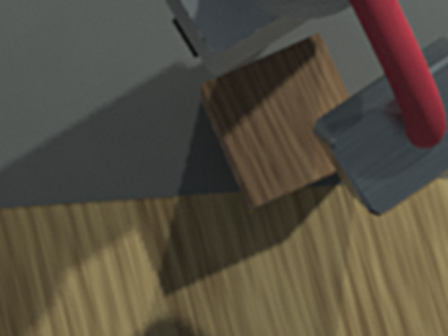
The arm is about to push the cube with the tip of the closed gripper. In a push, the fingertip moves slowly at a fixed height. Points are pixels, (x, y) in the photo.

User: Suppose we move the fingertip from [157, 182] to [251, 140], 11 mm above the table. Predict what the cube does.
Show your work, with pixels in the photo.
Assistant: In the photo, it goes mostly right.
The center of mass is at [283, 124]. Projected to the push's height, it's at [281, 128].
The push's line passes through the center of mass.
Pushing right, through the center of mass, slides it with almost no turn.
Answer: It slides along with almost no turn.
